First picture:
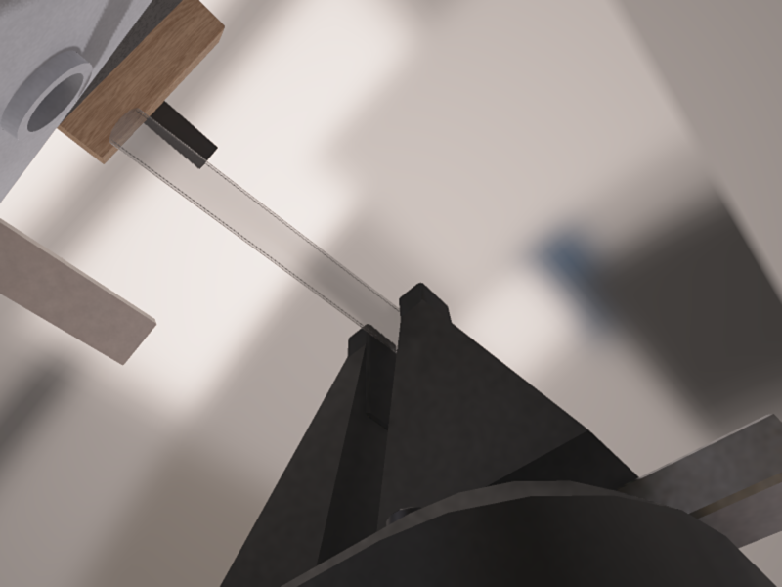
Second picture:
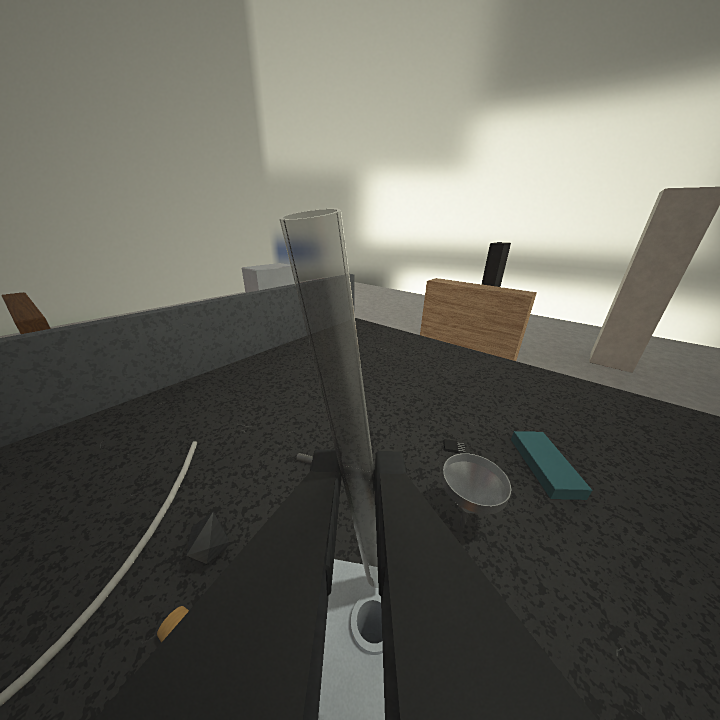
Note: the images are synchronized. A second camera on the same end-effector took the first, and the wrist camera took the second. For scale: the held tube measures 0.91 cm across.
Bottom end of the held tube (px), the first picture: (125, 126)
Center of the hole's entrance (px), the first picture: (56, 102)
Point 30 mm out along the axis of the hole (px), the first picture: (201, 217)
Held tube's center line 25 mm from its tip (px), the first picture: (229, 204)
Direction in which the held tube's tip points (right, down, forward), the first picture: [-0.77, -0.59, -0.25]
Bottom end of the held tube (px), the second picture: (376, 574)
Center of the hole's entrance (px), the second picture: (373, 620)
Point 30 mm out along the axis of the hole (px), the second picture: (377, 579)
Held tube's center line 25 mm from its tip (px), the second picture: (372, 548)
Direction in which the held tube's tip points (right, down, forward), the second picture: [0.11, 0.82, 0.56]
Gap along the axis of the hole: 8.4 mm
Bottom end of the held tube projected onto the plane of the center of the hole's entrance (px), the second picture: (375, 585)
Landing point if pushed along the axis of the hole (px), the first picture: (86, 94)
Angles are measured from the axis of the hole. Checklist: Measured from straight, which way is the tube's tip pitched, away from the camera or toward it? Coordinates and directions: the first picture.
The tip is pitched 11° away from the camera.
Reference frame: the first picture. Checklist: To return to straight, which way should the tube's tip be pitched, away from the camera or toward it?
The tip should be pitched 11° toward the camera.
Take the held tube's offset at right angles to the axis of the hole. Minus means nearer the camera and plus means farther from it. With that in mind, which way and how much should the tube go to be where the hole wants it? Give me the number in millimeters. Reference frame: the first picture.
-11.3 mm
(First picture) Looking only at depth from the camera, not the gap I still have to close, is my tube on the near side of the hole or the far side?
It's on the far side.
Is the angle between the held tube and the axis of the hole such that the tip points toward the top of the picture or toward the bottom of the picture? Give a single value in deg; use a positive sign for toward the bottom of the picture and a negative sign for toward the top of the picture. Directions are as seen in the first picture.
+2
